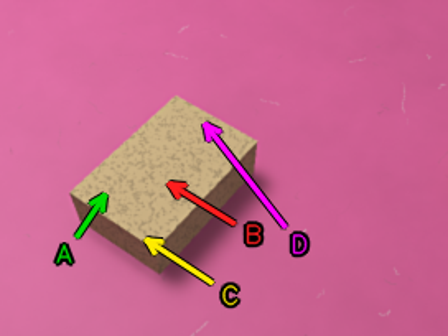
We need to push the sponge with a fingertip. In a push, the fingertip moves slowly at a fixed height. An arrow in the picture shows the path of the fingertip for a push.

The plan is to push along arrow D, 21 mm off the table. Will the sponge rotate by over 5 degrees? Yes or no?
Yes
